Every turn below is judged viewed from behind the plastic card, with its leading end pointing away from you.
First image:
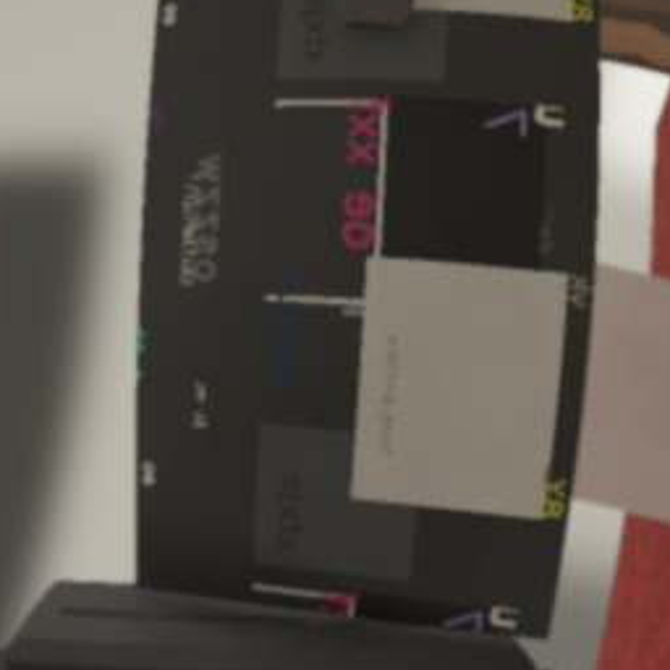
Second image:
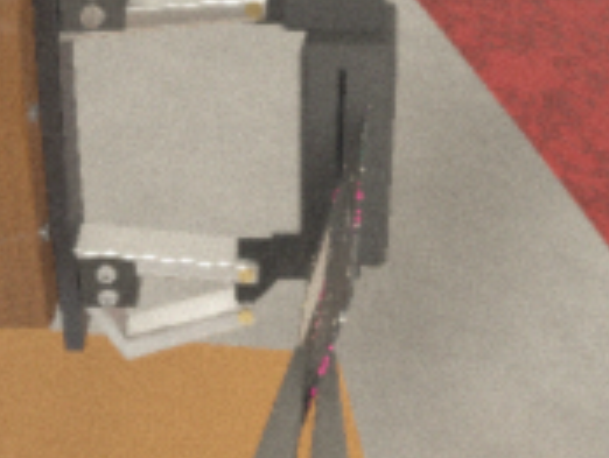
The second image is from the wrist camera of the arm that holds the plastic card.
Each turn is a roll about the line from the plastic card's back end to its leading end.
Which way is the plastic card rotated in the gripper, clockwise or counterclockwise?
clockwise

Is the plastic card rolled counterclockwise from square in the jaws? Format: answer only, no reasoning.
no
